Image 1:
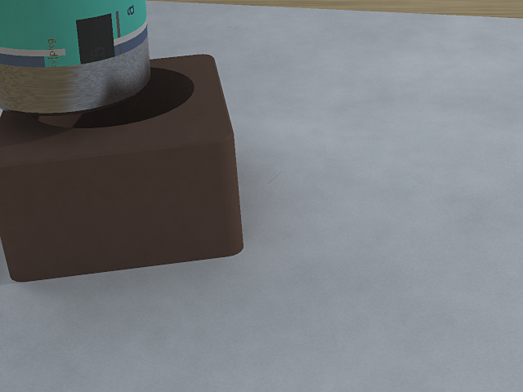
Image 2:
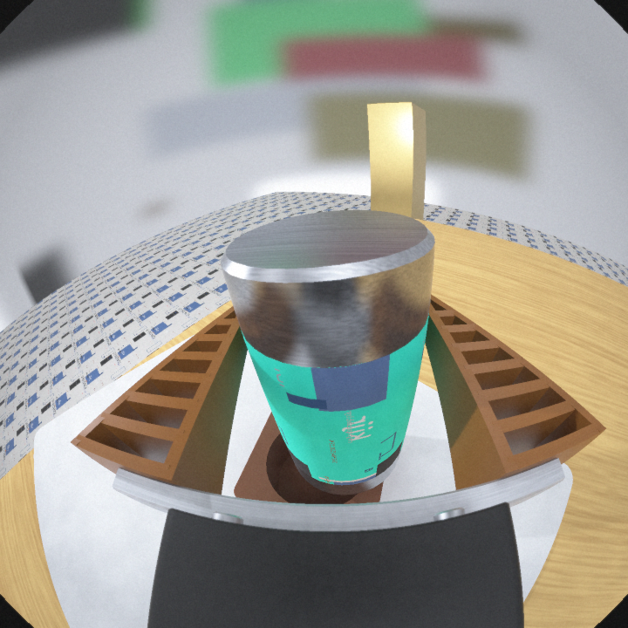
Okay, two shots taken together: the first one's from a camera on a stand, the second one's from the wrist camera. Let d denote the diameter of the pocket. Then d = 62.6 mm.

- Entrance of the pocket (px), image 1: (111, 94)
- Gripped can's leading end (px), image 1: (65, 83)
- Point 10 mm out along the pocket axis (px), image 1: (107, 69)
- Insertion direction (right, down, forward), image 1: [0.06, 0.88, 0.46]
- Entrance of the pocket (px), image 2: (318, 460)
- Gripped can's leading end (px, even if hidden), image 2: (346, 446)
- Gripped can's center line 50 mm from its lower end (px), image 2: (341, 392)
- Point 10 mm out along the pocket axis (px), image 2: (316, 454)
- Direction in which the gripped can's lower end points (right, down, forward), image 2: [0.13, 0.84, 0.53]
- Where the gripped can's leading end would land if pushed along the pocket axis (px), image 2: (346, 453)
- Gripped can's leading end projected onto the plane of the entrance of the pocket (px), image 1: (69, 107)

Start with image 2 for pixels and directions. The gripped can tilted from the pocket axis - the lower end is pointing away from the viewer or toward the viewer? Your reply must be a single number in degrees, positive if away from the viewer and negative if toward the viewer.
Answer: -3

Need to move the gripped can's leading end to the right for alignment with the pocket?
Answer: No

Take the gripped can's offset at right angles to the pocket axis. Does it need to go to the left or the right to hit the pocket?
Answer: left

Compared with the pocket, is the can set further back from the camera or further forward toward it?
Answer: Further back

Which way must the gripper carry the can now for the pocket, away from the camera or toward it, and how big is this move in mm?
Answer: Toward the camera, 4 mm.

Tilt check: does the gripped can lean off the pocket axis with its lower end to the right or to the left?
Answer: Right

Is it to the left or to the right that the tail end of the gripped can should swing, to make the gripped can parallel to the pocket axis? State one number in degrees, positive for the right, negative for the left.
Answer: +3

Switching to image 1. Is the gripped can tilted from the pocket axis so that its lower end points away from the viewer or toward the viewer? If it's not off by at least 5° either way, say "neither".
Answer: neither

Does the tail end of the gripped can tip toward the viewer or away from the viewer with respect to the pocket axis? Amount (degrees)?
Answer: Toward, 3°
